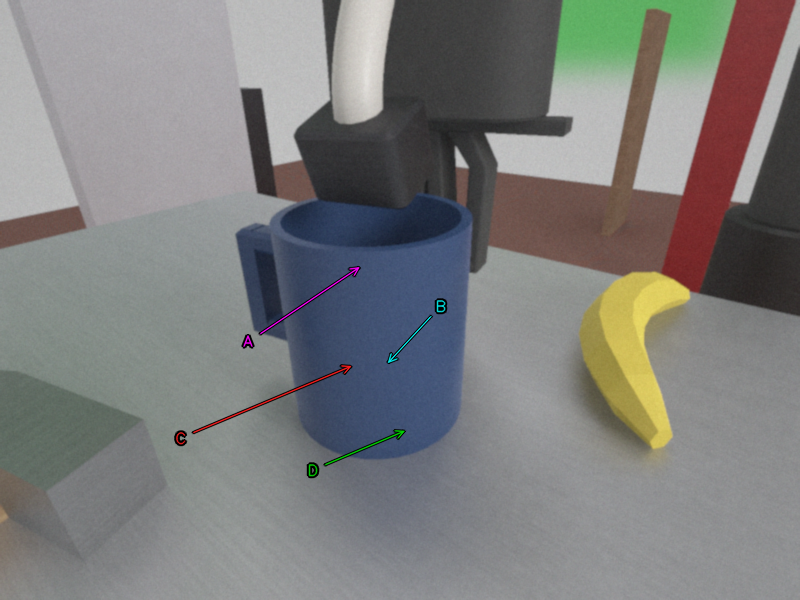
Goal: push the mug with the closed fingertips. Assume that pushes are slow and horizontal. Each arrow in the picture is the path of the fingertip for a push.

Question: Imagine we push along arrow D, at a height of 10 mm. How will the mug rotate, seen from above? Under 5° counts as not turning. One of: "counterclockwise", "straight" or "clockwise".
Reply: counterclockwise
